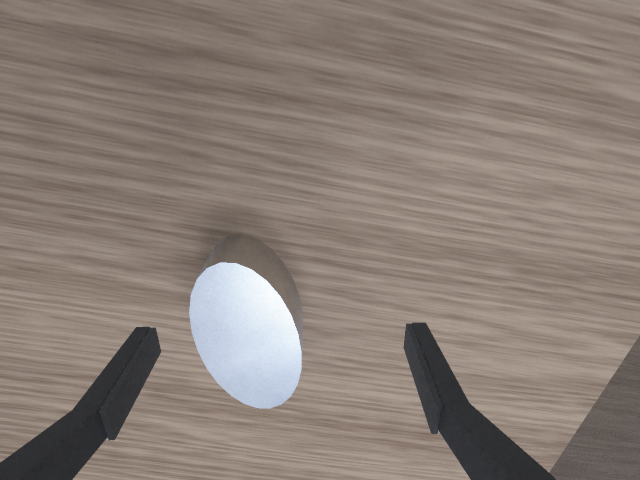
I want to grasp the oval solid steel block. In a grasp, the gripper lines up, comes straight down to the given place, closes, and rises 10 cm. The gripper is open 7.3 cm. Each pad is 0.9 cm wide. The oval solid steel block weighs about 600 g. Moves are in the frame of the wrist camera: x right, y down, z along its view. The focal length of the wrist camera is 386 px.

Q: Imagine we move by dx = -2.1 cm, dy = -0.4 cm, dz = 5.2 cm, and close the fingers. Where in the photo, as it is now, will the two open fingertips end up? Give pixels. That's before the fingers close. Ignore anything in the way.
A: (161, 299) and (330, 297)

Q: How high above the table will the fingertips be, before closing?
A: 1.9 cm

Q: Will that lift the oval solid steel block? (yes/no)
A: yes

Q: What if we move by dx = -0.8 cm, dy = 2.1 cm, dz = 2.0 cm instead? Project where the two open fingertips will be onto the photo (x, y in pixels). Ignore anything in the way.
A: (159, 385) and (368, 382)

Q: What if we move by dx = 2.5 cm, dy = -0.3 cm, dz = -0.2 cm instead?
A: (241, 331) and (490, 328)
